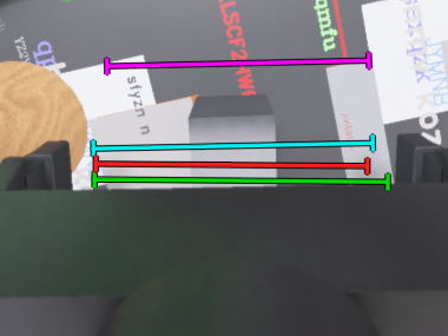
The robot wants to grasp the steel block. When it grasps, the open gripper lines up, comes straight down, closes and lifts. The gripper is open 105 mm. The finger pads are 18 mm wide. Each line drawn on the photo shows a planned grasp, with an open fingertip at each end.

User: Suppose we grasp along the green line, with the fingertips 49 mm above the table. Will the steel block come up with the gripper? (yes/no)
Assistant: no
